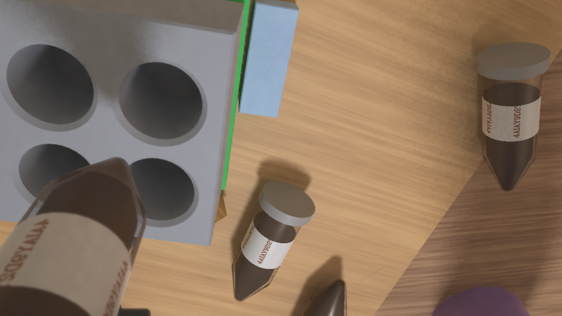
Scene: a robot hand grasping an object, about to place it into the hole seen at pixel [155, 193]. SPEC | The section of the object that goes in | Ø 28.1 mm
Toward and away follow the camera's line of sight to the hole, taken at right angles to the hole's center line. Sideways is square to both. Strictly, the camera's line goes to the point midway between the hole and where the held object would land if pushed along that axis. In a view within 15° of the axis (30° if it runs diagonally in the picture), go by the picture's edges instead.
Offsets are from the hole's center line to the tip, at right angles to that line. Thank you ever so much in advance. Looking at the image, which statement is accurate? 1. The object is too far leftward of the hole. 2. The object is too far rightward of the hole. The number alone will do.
1
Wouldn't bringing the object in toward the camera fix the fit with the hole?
No
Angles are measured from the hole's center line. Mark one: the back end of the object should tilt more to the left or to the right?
left
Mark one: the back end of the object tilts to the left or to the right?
right
